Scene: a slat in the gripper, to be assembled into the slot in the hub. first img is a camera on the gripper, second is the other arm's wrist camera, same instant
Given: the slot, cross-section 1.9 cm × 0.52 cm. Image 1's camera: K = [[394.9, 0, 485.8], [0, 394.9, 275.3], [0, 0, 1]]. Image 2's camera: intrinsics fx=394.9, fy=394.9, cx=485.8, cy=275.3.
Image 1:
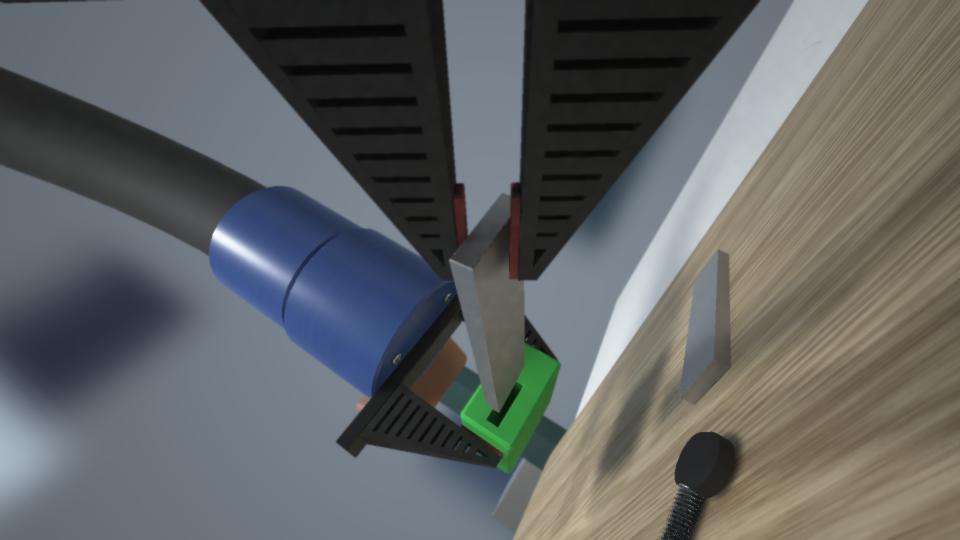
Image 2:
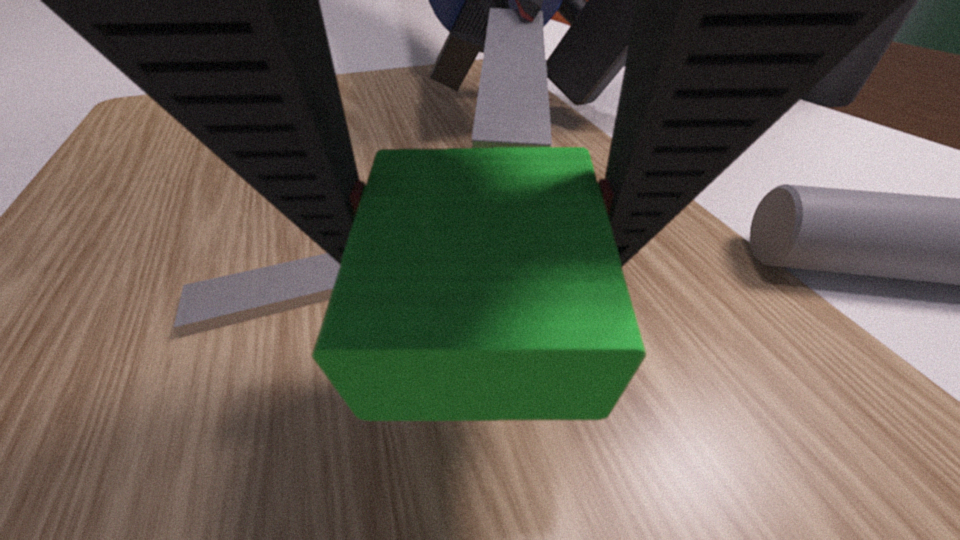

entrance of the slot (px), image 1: (505,402)
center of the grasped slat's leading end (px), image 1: (506,385)
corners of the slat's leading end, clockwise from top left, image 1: (512,360), (524,366), (499,412), (486,405)
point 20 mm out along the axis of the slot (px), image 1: (506,381)
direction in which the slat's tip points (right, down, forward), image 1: [0.08, 0.58, 0.81]
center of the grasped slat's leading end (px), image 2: (510,151)
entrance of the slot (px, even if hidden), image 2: (513,196)
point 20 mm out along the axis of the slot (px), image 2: (510,143)
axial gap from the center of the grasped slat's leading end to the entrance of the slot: 16.4 mm
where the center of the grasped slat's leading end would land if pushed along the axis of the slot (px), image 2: (513,195)
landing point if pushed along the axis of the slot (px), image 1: (505,402)
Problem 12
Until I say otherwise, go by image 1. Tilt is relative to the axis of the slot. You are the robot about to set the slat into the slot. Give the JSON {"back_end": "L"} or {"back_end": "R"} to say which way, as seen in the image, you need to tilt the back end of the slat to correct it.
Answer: {"back_end": "R"}
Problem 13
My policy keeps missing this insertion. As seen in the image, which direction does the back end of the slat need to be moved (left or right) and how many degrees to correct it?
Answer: Right, 3.1 degrees
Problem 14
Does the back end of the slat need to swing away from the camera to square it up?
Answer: Yes
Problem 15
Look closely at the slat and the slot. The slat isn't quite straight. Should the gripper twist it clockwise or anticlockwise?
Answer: clockwise
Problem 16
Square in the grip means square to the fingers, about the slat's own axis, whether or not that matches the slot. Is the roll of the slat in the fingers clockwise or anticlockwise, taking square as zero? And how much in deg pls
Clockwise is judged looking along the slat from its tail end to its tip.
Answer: clockwise, 29.7°
